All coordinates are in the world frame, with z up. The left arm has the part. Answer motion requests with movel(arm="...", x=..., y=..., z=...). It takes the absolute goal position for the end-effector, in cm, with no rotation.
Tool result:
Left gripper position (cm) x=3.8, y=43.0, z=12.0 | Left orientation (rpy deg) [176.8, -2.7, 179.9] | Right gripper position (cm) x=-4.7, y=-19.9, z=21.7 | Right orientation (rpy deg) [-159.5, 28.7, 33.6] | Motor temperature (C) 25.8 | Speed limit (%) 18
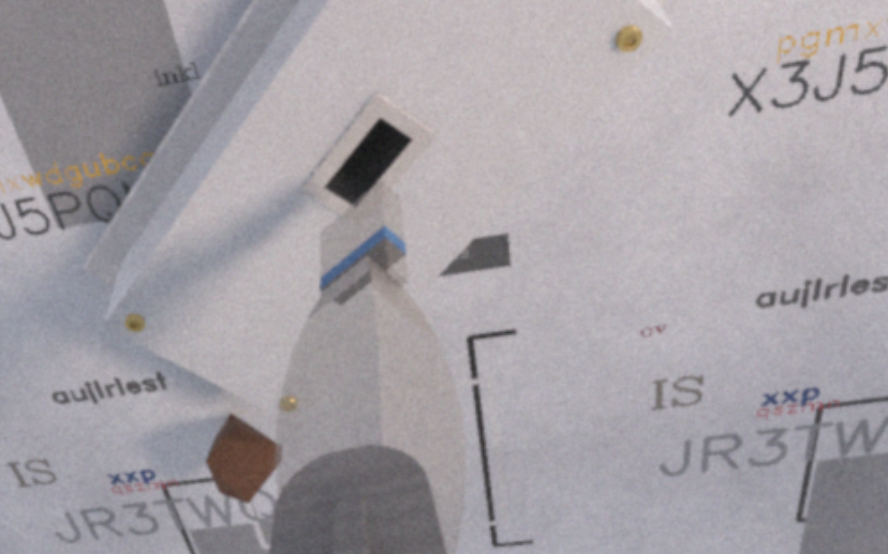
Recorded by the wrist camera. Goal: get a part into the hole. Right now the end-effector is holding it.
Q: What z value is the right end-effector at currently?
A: 21.7
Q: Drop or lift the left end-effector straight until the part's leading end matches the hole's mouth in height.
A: movel(arm="left", x=3.8, y=43.0, z=10.4)
